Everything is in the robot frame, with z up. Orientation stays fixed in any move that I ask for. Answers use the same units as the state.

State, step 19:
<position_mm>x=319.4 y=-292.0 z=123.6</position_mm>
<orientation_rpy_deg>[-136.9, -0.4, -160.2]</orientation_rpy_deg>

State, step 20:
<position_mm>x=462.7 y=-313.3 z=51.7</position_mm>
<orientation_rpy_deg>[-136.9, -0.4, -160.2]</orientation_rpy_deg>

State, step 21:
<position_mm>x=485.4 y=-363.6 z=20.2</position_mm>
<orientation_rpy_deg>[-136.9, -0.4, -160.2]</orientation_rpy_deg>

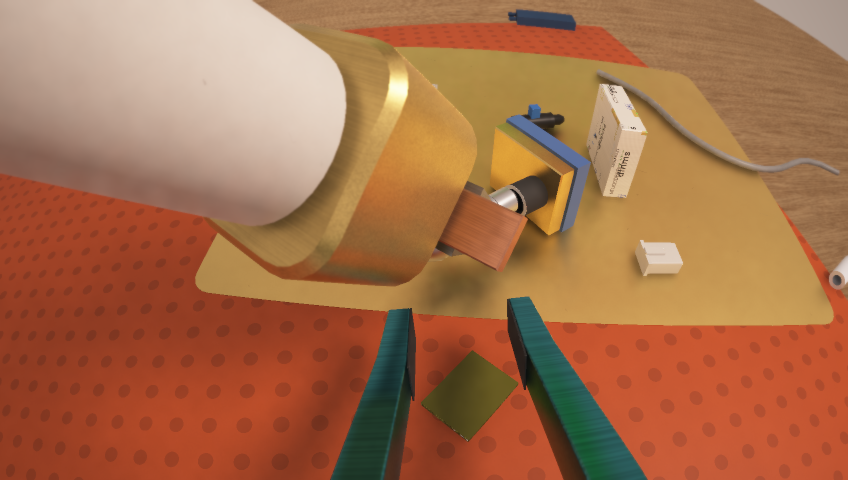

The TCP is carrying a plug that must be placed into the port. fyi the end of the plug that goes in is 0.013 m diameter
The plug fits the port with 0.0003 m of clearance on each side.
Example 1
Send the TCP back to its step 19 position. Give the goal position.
x=319.4 y=-292.0 z=123.6
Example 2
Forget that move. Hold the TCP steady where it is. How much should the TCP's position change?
x=0.0 y=0.0 z=0.0
